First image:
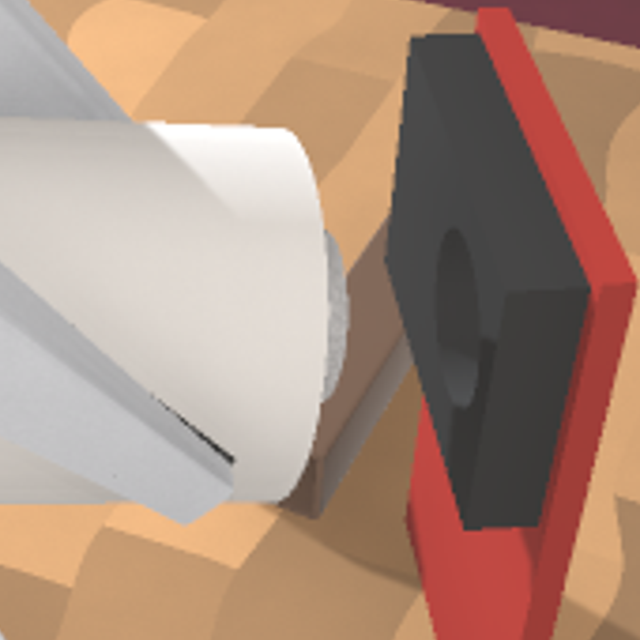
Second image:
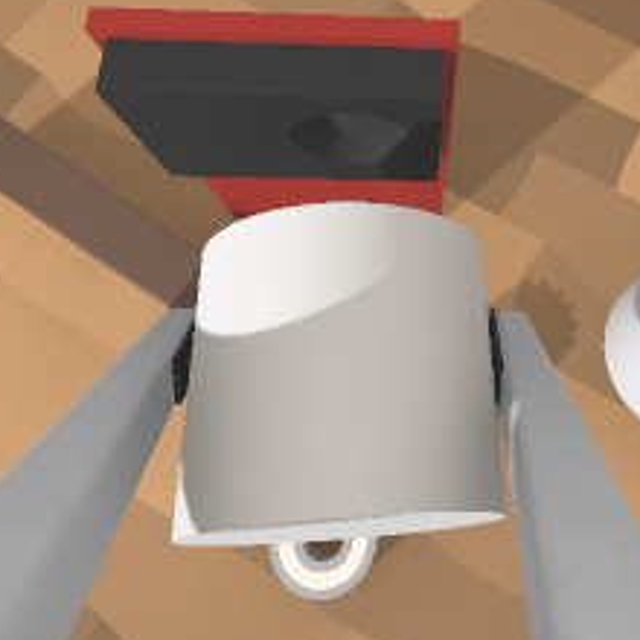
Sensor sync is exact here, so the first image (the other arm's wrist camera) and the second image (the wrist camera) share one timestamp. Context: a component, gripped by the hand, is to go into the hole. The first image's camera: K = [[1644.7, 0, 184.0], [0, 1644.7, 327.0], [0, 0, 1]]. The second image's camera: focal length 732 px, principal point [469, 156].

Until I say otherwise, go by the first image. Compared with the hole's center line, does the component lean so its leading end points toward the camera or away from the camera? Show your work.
If it were straight, the component would be seen about 81° from end-on
It's seen about 73° from end-on
Its tail end leans 81 - 73 = 8° toward the camera, so its leading end points away from the camera
Final answer: away
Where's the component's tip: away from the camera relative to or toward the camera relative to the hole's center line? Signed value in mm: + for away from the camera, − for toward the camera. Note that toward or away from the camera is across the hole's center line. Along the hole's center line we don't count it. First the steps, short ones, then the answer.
The first image: leading end at [320, 315], hole at [456, 318]
The second image: leading end at [346, 229], hole at [352, 140]
Let g be the gap along the axis, d the offset away from the first image's camera, and s the offset downward in the first image
s ≈ -1.5 mm
In the first image it looks 20.3 mm out along the axis: 0.97 g + 0.24 d = 20.3
In the second image it looks -0.2 mm across the axis (right is positive): -0.68 d + 0.73 s = -0.2
Solving: g = 21.3 mm, d = -1.3 mm
Final answer: -1.3
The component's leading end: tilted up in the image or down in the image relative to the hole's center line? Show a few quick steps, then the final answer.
Leading end at [320, 315]
30 mm back along its center line: [125, 312]
If it were straight, that would be at [122, 326]
The difference has a component of 13.0 px up in the image
At about 6.72 px/mm, that's 13.0 / 6.72 = 1.9 mm
Its tail end leans asin(1.9 / 30) = 4° that way, so its leading end points down in the image
Final answer: down
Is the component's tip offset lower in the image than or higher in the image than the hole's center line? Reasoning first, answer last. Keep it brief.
Leading end at [320, 315], hole at [456, 318]
Gap along the axis ≈ 21.2 mm
Pushed straight in, it lands at [458, 308]
Its miss has a component of 9.5 px up in the image
Scale that way ≈ 6.54 px/mm
Offset = 9.5 / 6.54 = 1.5 mm
Final answer: higher
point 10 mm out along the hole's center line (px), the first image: [392, 321]
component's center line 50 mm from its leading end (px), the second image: [345, 487]
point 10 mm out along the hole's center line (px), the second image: [349, 182]
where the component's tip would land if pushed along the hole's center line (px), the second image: [352, 136]
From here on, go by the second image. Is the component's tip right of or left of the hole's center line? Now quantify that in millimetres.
left, 0.2 mm
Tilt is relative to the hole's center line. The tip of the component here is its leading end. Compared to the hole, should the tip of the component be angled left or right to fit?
Right.
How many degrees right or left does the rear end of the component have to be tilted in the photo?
3° left.
